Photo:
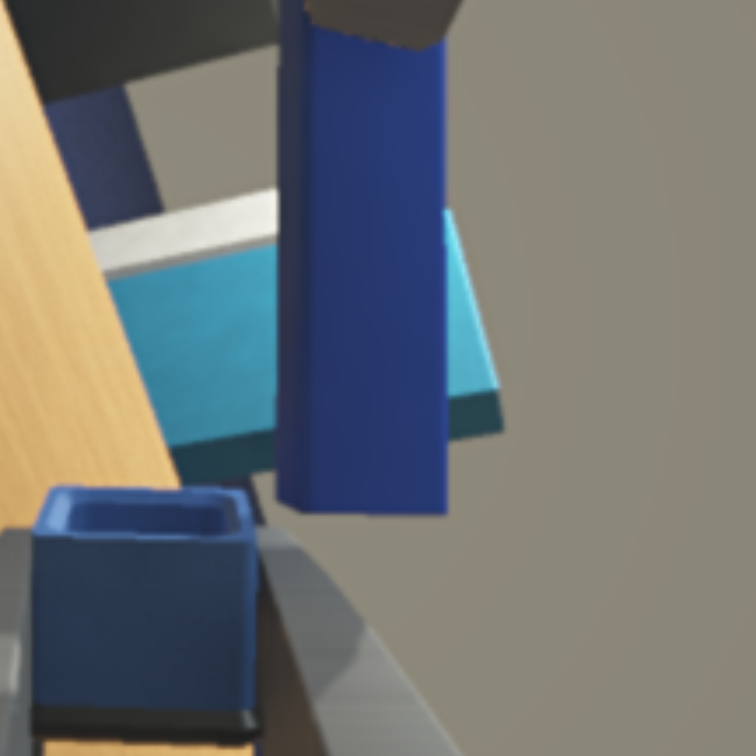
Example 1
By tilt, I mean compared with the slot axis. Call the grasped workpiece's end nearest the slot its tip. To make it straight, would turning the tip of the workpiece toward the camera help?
No

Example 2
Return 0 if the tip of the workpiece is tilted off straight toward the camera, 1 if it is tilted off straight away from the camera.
0

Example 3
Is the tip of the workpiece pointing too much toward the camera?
Yes

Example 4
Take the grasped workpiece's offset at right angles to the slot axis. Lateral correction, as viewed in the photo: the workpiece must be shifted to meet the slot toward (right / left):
Left

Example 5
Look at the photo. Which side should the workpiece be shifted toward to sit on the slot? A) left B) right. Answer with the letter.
A
